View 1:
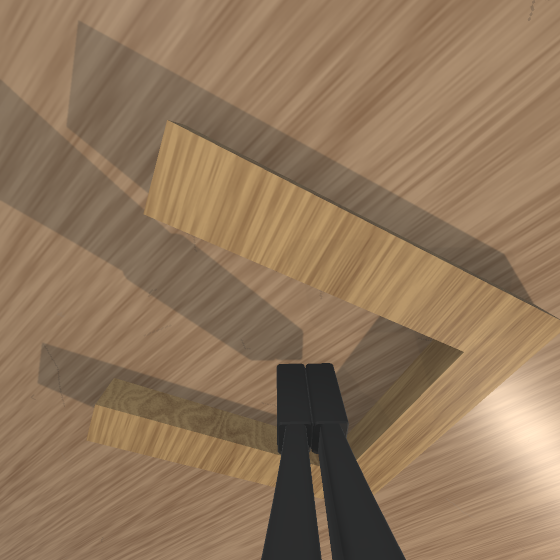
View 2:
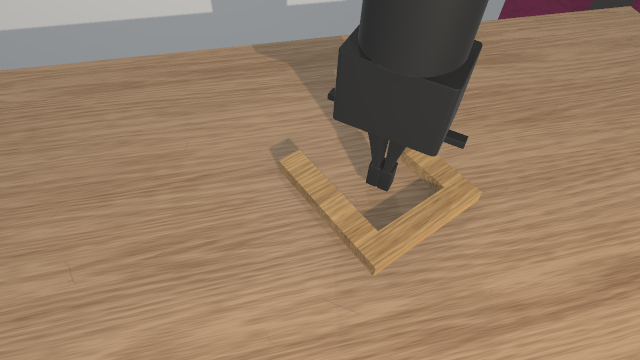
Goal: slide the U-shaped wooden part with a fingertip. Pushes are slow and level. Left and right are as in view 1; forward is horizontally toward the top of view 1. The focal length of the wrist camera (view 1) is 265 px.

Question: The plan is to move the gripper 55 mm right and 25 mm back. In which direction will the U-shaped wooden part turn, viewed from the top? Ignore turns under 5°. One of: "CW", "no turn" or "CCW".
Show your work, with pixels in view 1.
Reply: The push goes from [304, 377] to [429, 419].
In view 1, it goes mostly right.
The center of mass is at [326, 385].
The push's line passes through the center of mass.
Pushing right, through the center of mass, slides it with almost no turn.
Answer: no turn

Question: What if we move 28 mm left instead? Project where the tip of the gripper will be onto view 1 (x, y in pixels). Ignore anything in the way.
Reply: [230, 378]
